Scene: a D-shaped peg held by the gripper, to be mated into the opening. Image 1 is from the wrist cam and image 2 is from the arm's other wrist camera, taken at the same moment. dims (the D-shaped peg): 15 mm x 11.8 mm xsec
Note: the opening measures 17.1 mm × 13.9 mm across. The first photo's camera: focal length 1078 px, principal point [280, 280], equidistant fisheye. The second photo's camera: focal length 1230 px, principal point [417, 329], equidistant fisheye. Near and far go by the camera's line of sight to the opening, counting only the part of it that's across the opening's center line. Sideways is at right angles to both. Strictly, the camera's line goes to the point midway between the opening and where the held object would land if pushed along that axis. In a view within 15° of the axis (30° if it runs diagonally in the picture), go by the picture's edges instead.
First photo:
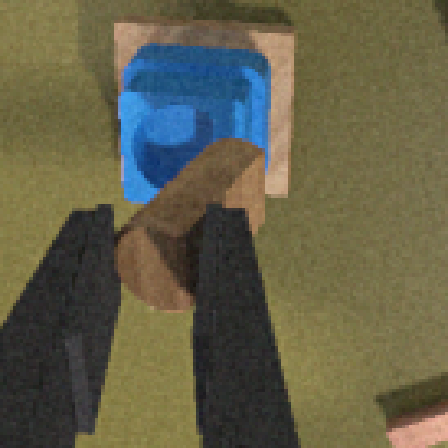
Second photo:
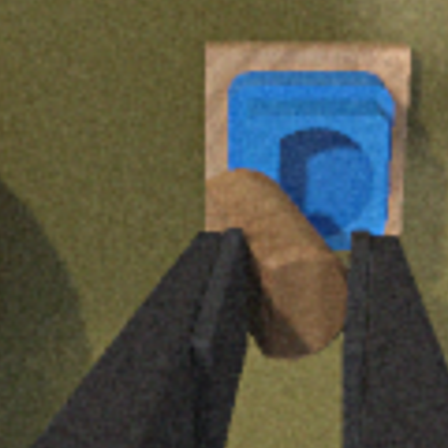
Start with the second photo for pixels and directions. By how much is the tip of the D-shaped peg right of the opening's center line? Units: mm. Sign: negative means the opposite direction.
-12.0
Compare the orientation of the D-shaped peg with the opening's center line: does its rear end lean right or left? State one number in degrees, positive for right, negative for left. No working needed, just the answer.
13
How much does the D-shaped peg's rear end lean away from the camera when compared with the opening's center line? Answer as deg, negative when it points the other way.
3
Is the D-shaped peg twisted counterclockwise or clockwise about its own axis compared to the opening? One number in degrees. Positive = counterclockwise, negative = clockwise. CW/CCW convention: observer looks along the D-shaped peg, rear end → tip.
2
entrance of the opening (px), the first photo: [181, 152]
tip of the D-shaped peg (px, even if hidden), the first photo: [242, 178]
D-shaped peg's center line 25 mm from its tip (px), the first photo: [170, 255]
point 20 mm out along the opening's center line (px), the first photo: [151, 211]
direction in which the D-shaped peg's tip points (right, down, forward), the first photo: [0.38, -0.50, 0.78]
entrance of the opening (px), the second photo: [315, 184]
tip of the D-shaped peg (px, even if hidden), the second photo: [234, 216]
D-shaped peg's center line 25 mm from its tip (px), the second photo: [288, 294]
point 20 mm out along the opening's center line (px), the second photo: [328, 238]
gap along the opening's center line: 9.2 mm
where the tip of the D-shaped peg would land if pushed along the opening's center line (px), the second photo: [232, 192]
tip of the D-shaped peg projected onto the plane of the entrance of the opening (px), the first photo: [252, 152]
